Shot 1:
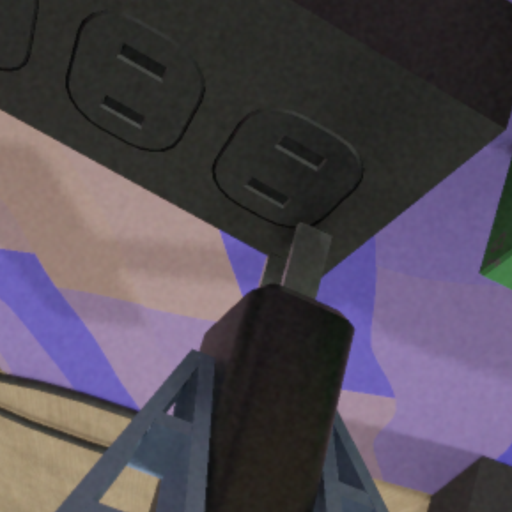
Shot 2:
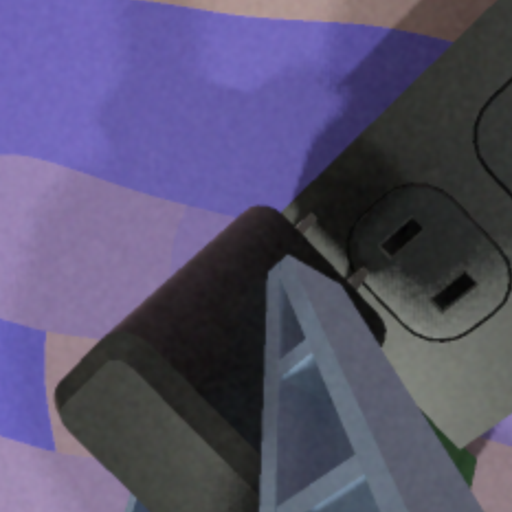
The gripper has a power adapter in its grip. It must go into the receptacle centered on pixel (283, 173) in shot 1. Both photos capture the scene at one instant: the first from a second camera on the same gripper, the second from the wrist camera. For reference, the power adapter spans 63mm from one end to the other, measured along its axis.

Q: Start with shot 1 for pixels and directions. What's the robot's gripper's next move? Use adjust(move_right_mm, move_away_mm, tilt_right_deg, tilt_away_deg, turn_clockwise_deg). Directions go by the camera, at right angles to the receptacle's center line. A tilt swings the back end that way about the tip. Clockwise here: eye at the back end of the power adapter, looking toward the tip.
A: adjust(-7.2, -14.9, -5, -1, 0)
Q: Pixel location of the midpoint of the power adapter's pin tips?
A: (298, 244)
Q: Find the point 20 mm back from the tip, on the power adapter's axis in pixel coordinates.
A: (272, 338)
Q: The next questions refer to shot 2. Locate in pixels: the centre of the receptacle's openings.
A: (427, 265)
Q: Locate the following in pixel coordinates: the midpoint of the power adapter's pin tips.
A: (329, 252)
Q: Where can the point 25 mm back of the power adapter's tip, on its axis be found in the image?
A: (276, 316)
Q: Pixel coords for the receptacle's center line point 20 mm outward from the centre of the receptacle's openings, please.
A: (406, 309)
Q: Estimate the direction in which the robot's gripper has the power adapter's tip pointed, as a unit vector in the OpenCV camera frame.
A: [0.38, -0.45, 0.81]
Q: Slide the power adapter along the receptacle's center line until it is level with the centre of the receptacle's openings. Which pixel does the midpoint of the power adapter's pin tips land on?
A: (331, 248)
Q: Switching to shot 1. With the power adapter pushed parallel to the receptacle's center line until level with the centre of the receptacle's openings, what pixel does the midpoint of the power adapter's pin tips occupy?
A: (301, 237)
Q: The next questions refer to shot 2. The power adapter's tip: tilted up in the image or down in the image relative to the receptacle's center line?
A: up
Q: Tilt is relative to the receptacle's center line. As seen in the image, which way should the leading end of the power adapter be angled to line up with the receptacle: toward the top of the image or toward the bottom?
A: bottom
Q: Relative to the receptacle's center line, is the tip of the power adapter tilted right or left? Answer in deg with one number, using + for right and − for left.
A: 4
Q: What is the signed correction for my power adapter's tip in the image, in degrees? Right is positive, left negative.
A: -4°
